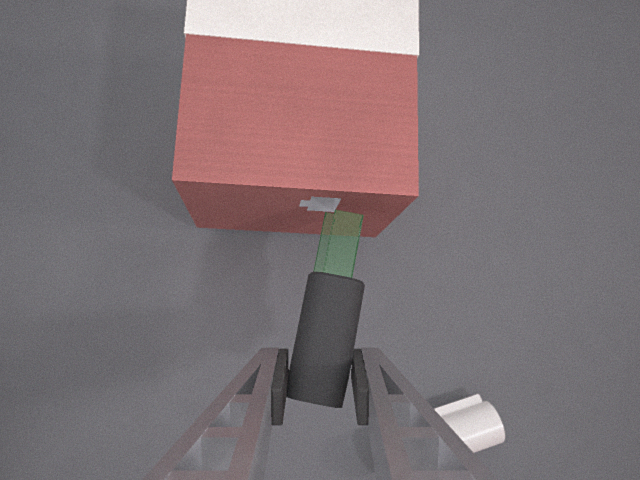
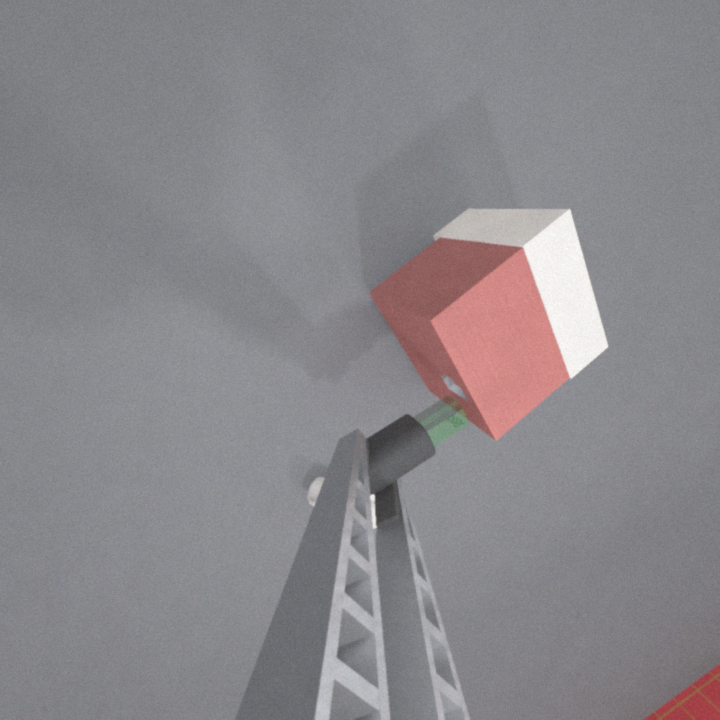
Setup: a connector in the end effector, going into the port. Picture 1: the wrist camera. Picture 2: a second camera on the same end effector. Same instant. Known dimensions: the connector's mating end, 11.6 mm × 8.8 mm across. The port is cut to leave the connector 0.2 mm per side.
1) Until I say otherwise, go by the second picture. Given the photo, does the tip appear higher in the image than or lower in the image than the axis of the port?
lower
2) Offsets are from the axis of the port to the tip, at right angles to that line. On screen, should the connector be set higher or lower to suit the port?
higher
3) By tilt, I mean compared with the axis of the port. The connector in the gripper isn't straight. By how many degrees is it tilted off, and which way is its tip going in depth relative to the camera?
6°, tip away from the camera
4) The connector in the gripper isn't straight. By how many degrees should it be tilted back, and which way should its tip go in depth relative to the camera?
6°, tip toward the camera
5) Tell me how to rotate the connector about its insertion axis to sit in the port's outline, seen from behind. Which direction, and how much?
Clockwise, 7 degrees
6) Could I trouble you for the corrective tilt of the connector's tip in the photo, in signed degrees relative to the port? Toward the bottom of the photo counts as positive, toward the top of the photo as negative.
-7°
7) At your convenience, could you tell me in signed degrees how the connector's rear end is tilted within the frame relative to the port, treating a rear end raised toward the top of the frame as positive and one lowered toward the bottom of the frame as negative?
+7°
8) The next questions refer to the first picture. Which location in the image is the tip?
(348, 218)
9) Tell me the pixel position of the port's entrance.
(323, 204)
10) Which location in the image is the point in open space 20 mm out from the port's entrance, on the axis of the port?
(320, 286)
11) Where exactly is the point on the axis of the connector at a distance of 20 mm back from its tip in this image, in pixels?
(332, 301)
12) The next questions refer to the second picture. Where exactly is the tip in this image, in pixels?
(457, 410)
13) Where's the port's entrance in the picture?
(454, 388)
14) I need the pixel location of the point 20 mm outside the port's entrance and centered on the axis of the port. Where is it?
(409, 424)
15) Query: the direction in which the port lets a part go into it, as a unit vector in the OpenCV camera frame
[0.78, -0.62, 0.11]
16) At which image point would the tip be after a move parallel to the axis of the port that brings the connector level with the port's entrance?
(466, 402)
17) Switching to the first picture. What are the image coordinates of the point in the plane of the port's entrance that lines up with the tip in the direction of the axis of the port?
(348, 202)
